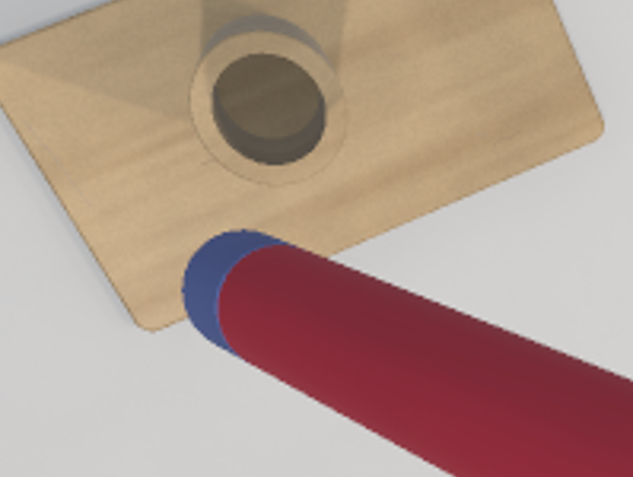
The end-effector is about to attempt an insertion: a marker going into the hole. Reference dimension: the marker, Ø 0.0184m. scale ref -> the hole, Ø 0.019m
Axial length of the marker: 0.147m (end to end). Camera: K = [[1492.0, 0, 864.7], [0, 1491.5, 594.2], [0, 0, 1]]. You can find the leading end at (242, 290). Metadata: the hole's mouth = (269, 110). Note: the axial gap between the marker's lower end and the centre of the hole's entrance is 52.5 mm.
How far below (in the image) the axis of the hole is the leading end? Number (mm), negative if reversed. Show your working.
Leading end at (242, 290), hole at (269, 110)
Gap along the axis ≈ 52.5 mm
Pushed straight in, it lands at (245, 229)
Its miss has a component of 118.9 px down in the image
Scale that way ≈ 5.81 px/mm
Offset = 118.9 / 5.81 = 20.5 mm
Final answer: +20.5
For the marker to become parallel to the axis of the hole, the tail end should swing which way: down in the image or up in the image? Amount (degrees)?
up, 1°
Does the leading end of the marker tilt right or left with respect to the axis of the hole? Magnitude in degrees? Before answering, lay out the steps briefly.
Leading end at (242, 290)
50 mm back along its center line: (394, 362)
If it were straight, that would be at (238, 375)
The difference has a component of 156.8 px right
At about 8.42 px/mm, that's 156.8 / 8.42 = 18.6 mm
Its tail end leans asin(18.6 / 50) = 22° that way, so its leading end points left
Final answer: left, 22°
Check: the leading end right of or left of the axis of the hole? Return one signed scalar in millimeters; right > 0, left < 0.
-7.2
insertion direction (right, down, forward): [-0.35, -0.38, 0.86]
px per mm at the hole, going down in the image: 6.0
